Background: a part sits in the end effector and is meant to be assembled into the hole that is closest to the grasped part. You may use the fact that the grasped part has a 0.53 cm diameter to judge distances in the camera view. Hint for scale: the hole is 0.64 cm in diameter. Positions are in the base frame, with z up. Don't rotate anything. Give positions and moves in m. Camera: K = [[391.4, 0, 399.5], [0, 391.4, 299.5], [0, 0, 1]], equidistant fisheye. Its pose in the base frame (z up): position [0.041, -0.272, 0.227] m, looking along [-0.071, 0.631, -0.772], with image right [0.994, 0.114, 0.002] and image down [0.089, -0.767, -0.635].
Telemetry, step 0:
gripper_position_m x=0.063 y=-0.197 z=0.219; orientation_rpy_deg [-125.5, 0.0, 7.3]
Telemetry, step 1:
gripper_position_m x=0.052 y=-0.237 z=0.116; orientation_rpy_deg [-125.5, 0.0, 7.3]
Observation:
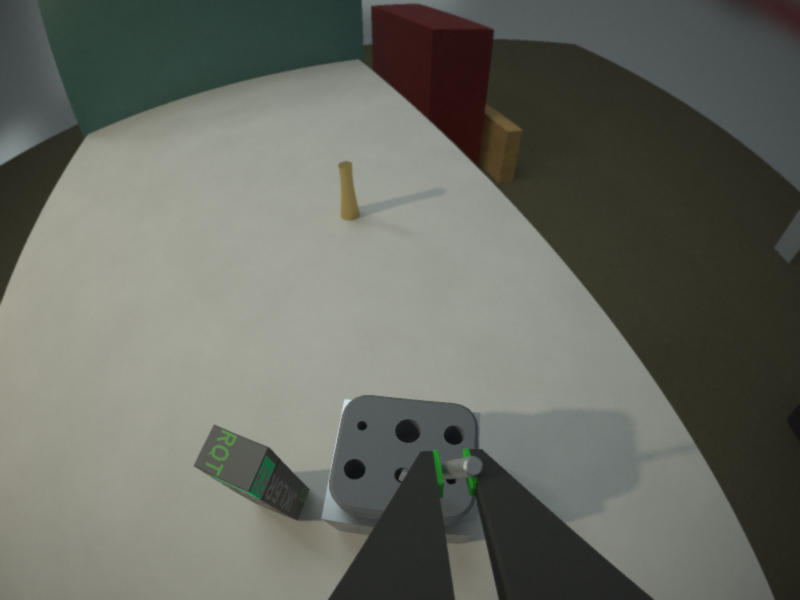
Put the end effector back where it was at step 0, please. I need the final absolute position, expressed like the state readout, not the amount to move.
x=0.063 y=-0.197 z=0.219

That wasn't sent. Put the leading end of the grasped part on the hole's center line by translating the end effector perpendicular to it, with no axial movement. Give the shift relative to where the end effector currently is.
x=0.000 y=0.001 z=0.000

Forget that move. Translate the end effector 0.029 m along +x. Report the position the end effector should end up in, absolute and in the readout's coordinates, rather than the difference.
x=0.081 y=-0.237 z=0.116
